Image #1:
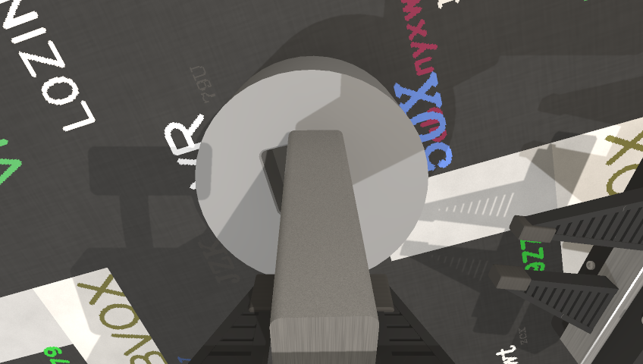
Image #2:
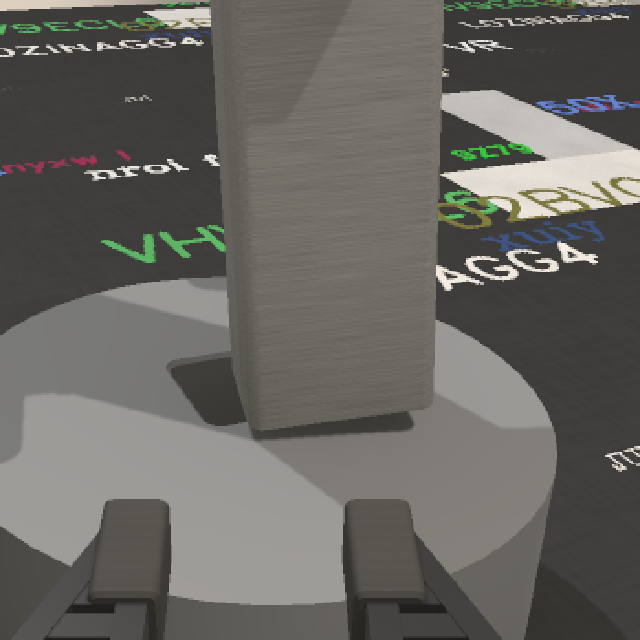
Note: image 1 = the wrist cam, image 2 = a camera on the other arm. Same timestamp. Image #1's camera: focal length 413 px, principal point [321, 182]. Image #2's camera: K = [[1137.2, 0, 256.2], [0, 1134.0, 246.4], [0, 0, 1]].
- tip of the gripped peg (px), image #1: [315, 164]
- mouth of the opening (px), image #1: [294, 179]
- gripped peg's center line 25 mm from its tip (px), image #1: [316, 189]
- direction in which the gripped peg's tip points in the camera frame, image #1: [-0.03, -0.49, 0.87]
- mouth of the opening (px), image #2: [270, 378]
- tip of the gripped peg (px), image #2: [329, 383]
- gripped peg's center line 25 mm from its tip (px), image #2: [327, 278]
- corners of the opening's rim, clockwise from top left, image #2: [166, 363], [320, 338], [377, 395], [211, 425]
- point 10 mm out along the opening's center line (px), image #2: [272, 338]
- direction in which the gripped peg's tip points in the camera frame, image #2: [0.04, 0.90, 0.43]
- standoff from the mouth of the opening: 5 mm
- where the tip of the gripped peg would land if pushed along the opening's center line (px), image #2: [327, 404]
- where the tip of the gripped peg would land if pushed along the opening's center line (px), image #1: [315, 161]
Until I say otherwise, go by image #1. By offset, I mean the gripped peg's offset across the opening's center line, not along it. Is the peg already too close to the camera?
Yes
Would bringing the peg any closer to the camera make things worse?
Yes
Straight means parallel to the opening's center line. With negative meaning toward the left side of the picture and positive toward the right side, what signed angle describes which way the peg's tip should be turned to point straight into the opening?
+2°
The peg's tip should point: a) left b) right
b
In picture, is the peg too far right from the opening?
Yes
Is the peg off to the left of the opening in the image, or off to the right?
It's off to the right.
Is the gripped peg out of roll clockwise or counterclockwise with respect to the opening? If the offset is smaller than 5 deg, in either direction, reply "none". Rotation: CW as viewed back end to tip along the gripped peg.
clockwise
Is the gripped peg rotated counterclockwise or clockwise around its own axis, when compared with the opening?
clockwise
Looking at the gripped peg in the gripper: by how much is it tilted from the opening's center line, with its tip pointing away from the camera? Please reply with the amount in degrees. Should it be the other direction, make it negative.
-6
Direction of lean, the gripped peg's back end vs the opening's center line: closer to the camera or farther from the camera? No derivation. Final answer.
farther
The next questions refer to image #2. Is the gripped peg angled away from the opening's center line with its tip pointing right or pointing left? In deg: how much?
5 deg right
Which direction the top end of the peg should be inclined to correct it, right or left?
It should be inclined to the right.
